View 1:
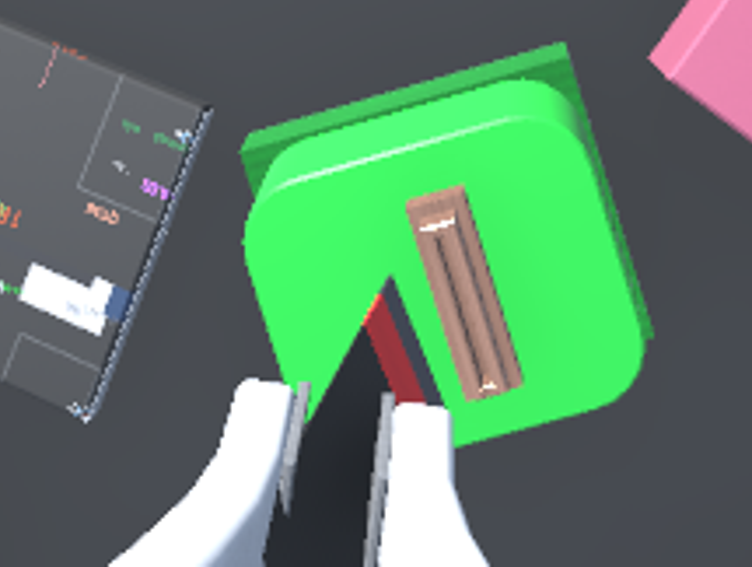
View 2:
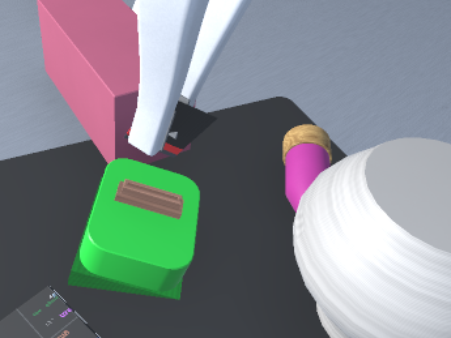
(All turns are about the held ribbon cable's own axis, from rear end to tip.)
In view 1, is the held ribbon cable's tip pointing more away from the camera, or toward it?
Away
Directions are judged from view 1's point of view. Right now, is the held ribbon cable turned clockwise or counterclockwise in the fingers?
Counterclockwise
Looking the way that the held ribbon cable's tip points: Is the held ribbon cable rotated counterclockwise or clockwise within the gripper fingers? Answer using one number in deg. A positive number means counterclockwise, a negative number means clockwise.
+29
